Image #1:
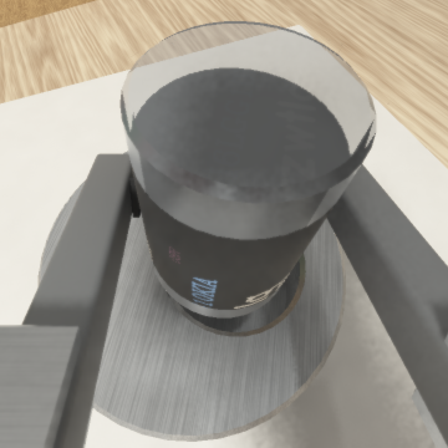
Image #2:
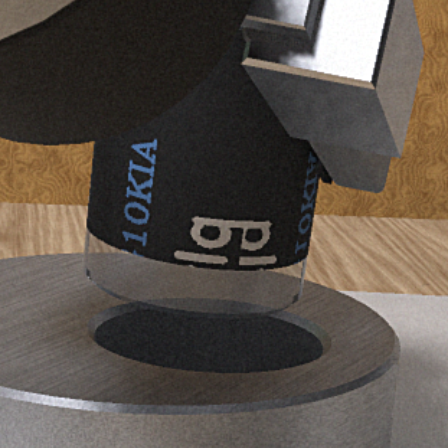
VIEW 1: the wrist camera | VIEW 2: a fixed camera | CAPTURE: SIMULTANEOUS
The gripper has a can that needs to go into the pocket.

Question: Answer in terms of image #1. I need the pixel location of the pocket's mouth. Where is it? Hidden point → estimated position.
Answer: [231, 256]
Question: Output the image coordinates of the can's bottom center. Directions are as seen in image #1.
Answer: [218, 245]
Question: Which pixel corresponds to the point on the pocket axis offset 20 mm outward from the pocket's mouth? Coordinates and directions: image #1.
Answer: [232, 237]
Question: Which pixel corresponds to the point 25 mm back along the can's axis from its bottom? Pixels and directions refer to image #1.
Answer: [223, 217]
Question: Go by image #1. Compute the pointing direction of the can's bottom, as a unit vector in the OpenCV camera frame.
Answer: [0.00, 0.62, 0.78]
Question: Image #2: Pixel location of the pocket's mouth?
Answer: [210, 332]
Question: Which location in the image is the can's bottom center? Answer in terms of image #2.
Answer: [192, 284]
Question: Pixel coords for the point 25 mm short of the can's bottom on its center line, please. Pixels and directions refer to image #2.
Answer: [204, 190]
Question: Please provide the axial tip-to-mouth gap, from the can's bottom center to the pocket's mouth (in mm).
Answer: 12.2
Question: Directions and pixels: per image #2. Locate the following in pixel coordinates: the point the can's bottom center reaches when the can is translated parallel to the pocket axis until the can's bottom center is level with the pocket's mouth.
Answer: [190, 329]
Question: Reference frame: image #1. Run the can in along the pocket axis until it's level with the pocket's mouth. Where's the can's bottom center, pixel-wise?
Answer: [218, 257]
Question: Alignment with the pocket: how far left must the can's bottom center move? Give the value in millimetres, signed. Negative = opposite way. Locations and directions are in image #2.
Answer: -5.3
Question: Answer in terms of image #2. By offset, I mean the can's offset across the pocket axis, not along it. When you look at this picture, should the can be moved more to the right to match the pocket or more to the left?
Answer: right
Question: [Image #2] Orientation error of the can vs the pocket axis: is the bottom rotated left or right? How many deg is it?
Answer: 3 degrees left
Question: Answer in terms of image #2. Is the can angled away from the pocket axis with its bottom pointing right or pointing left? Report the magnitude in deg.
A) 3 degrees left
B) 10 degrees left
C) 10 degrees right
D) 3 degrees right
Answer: A
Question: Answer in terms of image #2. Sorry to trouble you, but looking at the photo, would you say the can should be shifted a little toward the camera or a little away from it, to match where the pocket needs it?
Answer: toward
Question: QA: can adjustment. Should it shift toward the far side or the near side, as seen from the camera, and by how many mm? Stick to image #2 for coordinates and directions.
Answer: Near side, 1.5 mm
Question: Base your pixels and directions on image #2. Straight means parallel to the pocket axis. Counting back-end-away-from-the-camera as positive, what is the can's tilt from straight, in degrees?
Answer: -2 degrees
